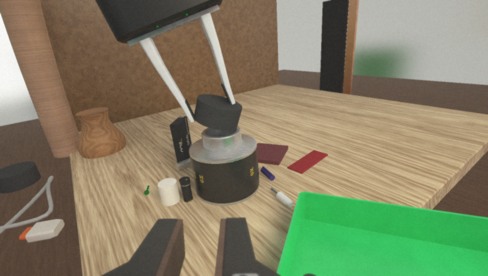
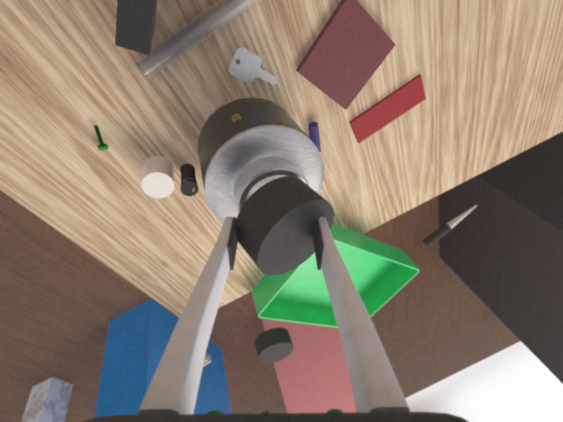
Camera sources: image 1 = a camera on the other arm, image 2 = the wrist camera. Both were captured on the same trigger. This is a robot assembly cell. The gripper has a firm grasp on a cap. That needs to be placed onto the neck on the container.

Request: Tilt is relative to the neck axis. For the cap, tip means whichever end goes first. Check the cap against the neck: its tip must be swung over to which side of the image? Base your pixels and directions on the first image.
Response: Right

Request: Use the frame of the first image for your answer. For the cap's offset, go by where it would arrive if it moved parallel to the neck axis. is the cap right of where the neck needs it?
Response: no

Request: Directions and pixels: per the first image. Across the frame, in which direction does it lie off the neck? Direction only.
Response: left

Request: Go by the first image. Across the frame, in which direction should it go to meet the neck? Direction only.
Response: right

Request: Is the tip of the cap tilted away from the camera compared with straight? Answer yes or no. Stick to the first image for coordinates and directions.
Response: yes
